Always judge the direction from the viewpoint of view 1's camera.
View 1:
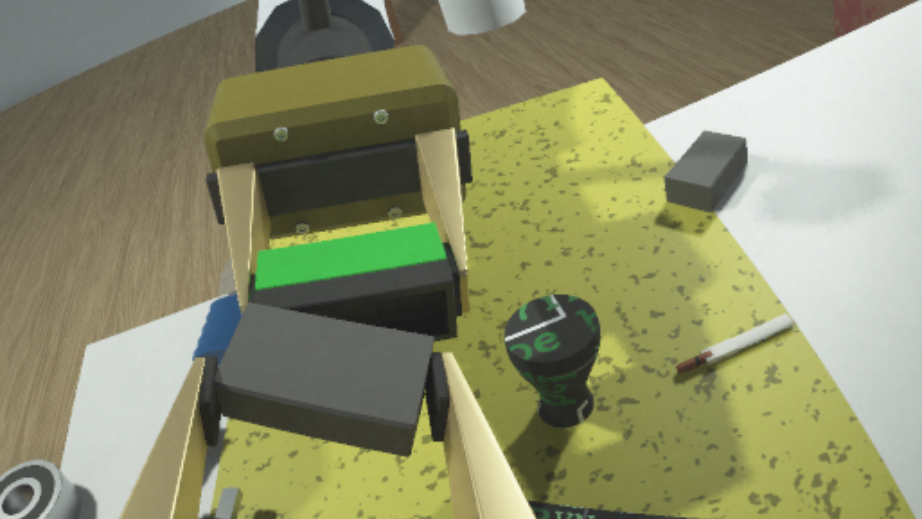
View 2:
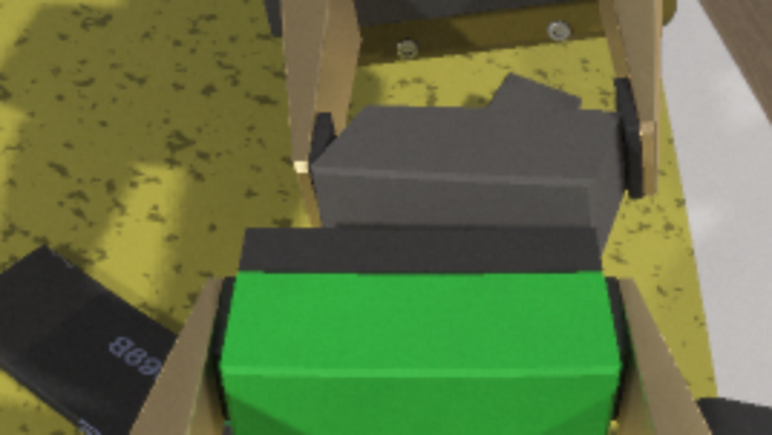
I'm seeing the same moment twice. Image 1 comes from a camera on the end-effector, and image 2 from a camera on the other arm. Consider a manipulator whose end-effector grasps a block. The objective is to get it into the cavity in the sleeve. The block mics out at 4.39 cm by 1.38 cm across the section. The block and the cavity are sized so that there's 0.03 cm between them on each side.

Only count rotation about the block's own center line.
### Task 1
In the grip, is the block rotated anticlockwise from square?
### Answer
yes
